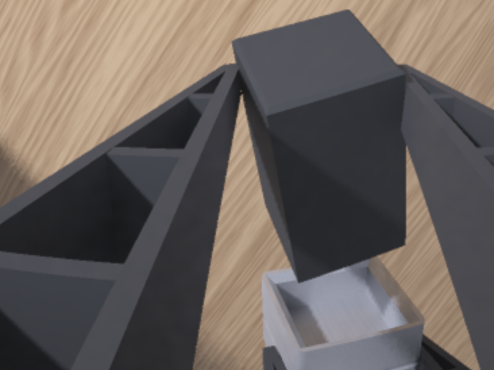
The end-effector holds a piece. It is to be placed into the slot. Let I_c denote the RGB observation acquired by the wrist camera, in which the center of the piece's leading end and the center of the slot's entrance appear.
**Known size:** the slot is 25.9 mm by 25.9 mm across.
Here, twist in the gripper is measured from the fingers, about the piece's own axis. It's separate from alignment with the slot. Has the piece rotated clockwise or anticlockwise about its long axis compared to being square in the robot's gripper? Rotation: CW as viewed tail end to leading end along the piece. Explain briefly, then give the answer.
Across its leading end, its midline runs from (285, 243) to (379, 211)
Square in the fingers, that would run from (282, 231) to (383, 223)
So it's rolled about 18° anticlockwise
=> anticlockwise
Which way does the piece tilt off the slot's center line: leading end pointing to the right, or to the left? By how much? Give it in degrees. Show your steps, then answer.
Leading end at (332, 228)
30 mm back along its center line: (321, 131)
If it were straight, that would be at (337, 107)
The difference has a component of 13.9 px to the left
At about 4.87 px/mm, that's 13.9 / 4.87 = 2.9 mm
Its tail end leans asin(2.9 / 30) = 6° that way, so its leading end points to the right
=> right, 6°
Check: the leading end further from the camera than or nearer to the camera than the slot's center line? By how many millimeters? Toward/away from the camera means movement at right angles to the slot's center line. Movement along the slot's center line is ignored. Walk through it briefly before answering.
Leading end at (332, 228), slot at (339, 297)
Gap along the axis ≈ 21.8 mm
Pushed straight in, it lands at (329, 300)
Its miss has a component of 3.0 px nearer to the camera
Scale that way ≈ 2.46 px/mm
Offset = 3.0 / 2.46 = 1.2 mm
=> nearer, 1.2 mm
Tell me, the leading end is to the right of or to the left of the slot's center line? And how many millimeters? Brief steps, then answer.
Leading end at (332, 228), slot at (339, 297)
Gap along the axis ≈ 21.8 mm
Pushed straight in, it lands at (329, 300)
Its miss has a component of 9.8 px to the left
Scale that way ≈ 4.06 px/mm
Offset = 9.8 / 4.06 = 2.4 mm
=> left, 2.4 mm
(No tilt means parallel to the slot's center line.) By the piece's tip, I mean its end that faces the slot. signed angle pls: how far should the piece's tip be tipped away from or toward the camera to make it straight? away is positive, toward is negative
-18°
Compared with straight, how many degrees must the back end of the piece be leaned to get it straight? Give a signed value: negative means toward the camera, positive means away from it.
+18°
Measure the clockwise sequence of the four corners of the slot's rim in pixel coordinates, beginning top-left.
(275, 277), (367, 260), (409, 317), (306, 341)
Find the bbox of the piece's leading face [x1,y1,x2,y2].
[270, 180, 400, 281]
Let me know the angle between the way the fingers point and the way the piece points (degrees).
72°
